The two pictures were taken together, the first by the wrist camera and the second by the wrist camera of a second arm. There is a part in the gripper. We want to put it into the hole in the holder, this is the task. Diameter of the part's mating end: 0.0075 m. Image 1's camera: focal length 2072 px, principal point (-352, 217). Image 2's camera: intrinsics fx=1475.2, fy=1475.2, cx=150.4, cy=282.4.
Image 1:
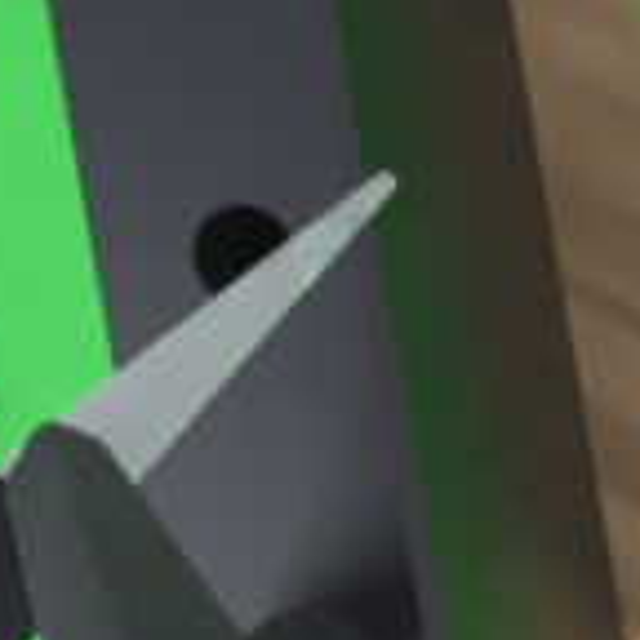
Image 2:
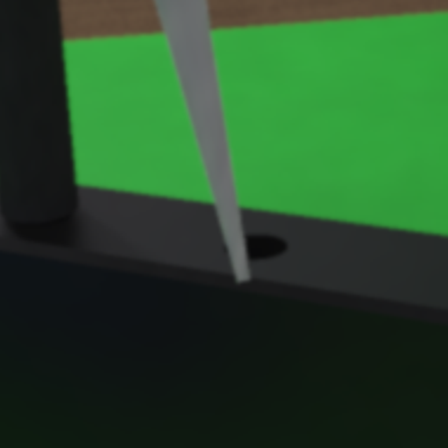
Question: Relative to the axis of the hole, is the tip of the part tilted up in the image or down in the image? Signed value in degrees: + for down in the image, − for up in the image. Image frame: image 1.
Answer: -16
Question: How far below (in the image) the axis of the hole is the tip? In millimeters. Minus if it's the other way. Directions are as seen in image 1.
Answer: -1.6
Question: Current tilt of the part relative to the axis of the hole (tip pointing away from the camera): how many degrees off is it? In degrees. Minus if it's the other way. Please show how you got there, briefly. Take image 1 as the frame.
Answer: Tip at (386, 180)
30 mm back along its center line: (156, 395)
If it were straight, that would be at (231, 235)
The difference has a component of 148.4 px away from the camera
At about 14.65 px/mm, that's 148.4 / 14.65 = 10.1 mm
Its rear end leans asin(10.1 / 30) = 20° that way, so its tip points toward the camera
Final answer: -20
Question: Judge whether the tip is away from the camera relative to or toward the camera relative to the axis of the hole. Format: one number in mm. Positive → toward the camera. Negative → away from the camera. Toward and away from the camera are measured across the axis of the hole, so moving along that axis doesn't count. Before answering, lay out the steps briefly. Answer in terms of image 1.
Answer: Image 1: tip at (386, 180), hole at (242, 256)
Image 2: tip at (243, 280), hole at (256, 247)
Let g be the gap along the axis, d the offset away from image 1's camera, and s the offset downward in image 1
s ≈ -1.6 mm
In image 1 it looks -11.5 mm out along the axis: 0.39 g + 0.92 d + 0.01 s = -11.5
In image 2 it looks -3.9 mm out along the axis: 0.92 g + 0.39 d + 0.1 s = -3.9
Solving: g = 1.5 mm, d = -13.1 mm
Final answer: +13.1
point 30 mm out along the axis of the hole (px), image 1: (72, 320)
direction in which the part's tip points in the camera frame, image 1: [0.69, -0.48, 0.54]
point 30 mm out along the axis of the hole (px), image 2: (246, 17)
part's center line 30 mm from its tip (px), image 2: (188, 36)
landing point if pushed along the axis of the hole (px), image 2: (244, 290)
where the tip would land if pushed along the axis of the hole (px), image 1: (392, 178)
